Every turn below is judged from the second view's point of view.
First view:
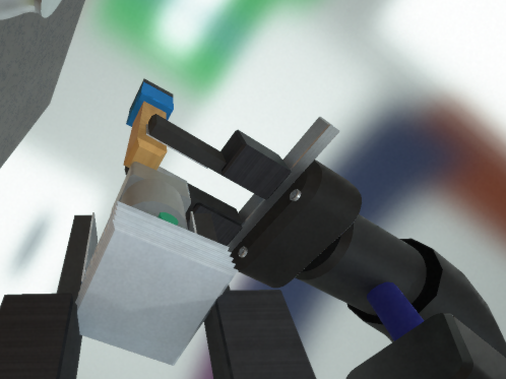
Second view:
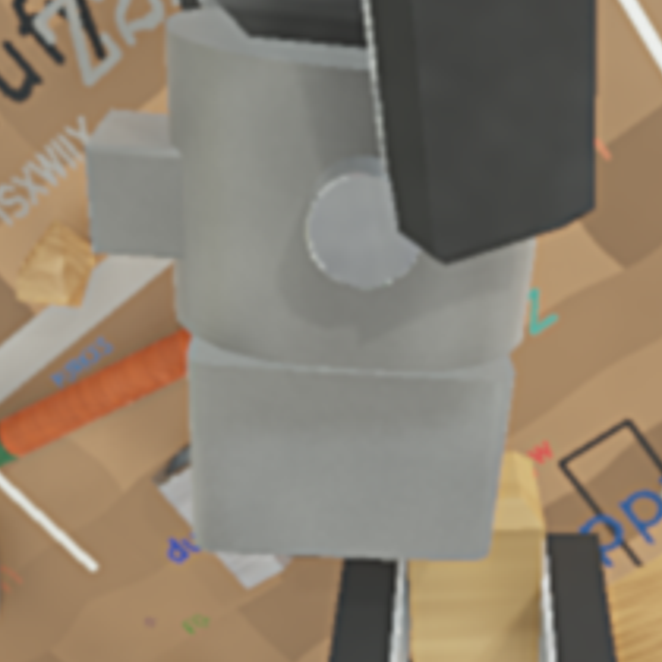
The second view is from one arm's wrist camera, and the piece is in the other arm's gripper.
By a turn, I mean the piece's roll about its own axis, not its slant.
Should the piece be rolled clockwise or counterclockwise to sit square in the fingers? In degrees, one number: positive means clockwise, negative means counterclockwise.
-25
